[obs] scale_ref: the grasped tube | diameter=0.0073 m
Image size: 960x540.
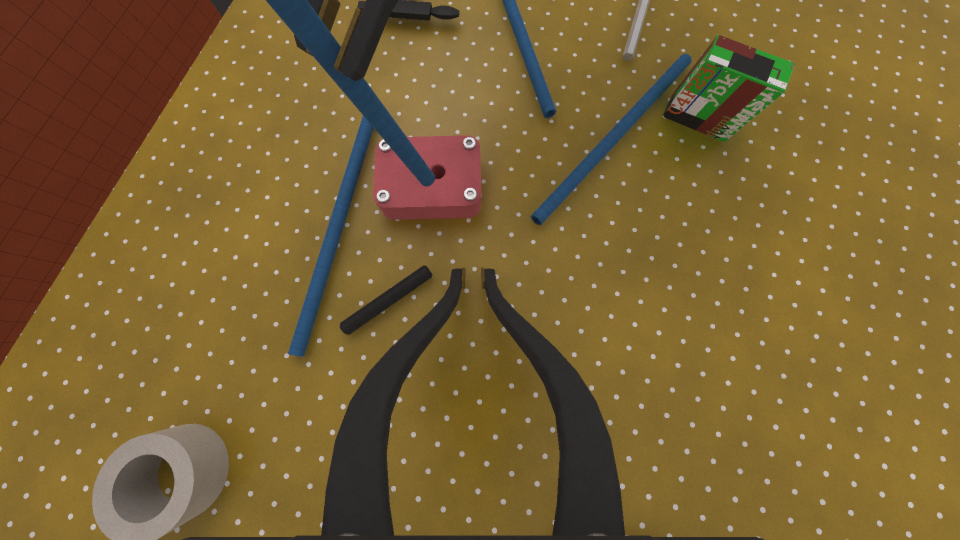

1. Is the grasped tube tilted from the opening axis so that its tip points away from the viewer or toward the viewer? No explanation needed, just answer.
Toward

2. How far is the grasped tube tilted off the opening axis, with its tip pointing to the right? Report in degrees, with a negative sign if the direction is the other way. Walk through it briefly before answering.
Tip at [427, 179]
50 mm back along its center line: [366, 101]
If it were straight, that would be at [403, 98]
The difference has a component of 37.6 px to the left
At about 3.22 px/mm, that's 37.6 / 3.22 = 11.7 mm
Its top leans asin(11.7 / 50) = 14° that way, so its tip points to the right
=> 14

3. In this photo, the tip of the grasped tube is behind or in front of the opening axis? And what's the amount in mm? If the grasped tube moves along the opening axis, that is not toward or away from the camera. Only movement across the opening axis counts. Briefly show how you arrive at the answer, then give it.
Tip at [427, 179], opening at [437, 171]
Gap along the axis ≈ 13.1 mm
Pushed straight in, it lands at [431, 192]
Its miss has a component of 18.8 px toward the viewer
Scale that way ≈ 1.83 px/mm
Offset = 18.8 / 1.83 = 10.3 mm
=> 10.3 mm in front

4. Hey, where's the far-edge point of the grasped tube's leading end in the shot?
[426, 172]

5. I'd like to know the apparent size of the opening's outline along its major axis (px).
15

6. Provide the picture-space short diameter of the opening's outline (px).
13

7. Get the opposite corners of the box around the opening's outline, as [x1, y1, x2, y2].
[430, 164, 445, 178]

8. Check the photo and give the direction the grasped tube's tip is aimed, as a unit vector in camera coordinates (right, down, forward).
[0.25, 0.21, 0.94]

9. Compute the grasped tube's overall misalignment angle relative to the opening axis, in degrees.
14
